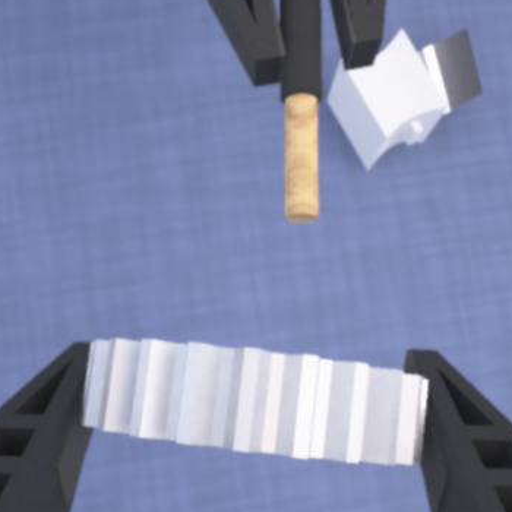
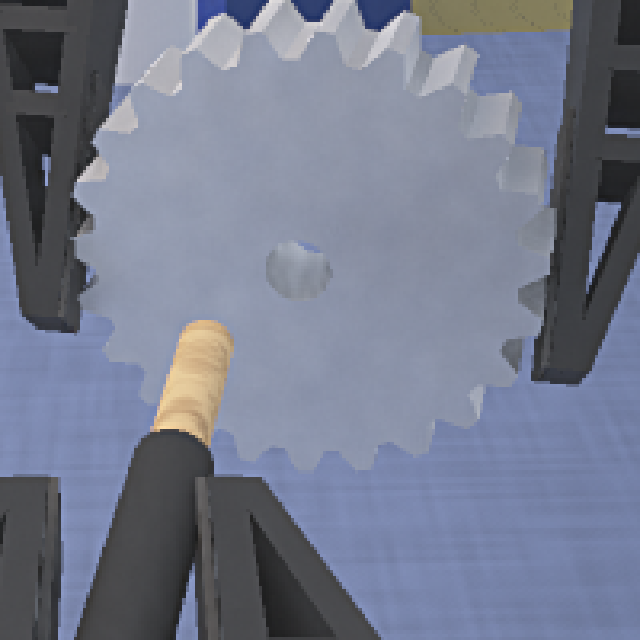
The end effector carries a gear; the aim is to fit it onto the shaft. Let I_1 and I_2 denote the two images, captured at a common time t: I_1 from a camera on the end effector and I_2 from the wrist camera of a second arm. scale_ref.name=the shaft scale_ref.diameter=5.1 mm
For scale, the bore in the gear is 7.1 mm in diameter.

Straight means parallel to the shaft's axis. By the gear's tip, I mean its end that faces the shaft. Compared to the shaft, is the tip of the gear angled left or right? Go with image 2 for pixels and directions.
Left.
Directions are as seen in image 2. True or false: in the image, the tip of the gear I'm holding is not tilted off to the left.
False
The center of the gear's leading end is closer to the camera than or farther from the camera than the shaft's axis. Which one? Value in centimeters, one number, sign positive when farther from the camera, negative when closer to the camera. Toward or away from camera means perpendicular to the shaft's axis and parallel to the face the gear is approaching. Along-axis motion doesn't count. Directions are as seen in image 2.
0.2
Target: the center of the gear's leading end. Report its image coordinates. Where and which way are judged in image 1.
[258, 363]
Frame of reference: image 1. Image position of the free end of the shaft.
[301, 217]
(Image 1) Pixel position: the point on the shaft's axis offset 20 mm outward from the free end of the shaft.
[302, 345]
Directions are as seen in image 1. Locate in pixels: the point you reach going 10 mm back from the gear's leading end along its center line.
[251, 427]
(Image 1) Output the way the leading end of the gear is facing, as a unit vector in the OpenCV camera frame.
[0.11, -0.99, 0.11]
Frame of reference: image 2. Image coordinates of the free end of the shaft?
[206, 343]
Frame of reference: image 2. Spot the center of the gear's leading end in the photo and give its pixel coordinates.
[297, 271]
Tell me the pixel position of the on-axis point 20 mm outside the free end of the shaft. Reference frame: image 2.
[233, 248]
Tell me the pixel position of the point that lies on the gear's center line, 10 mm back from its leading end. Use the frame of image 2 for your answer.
[315, 232]
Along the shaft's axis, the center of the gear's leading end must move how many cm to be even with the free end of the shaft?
2.3 cm
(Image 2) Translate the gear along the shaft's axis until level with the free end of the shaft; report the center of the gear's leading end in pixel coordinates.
[277, 381]
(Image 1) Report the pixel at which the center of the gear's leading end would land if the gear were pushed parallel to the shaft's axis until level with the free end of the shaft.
[258, 223]
